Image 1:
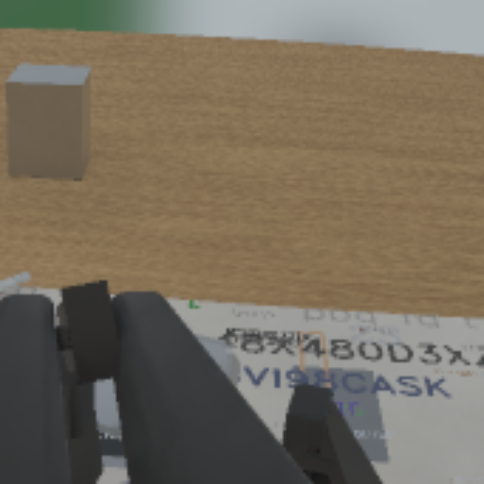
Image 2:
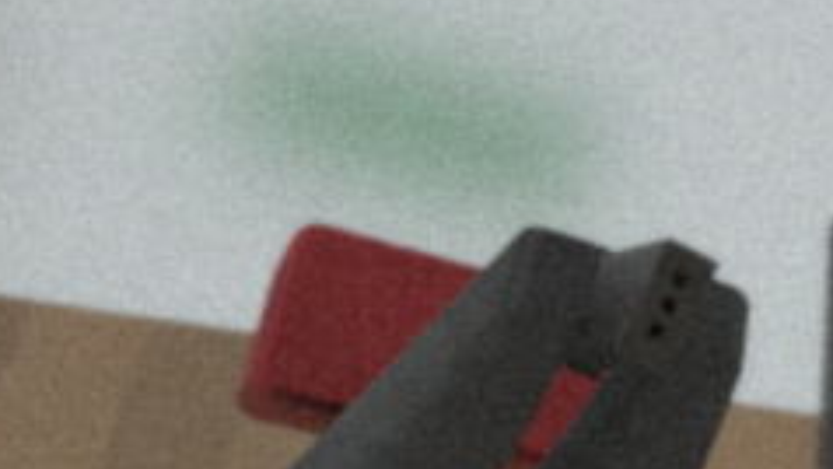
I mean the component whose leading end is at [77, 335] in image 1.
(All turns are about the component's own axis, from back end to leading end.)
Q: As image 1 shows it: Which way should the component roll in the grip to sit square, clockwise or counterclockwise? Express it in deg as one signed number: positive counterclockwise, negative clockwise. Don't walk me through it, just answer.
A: -9

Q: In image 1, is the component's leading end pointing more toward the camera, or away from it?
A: Away

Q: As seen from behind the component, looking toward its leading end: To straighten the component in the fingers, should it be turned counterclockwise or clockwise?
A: Clockwise

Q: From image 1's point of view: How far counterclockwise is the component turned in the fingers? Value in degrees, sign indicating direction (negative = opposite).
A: 9
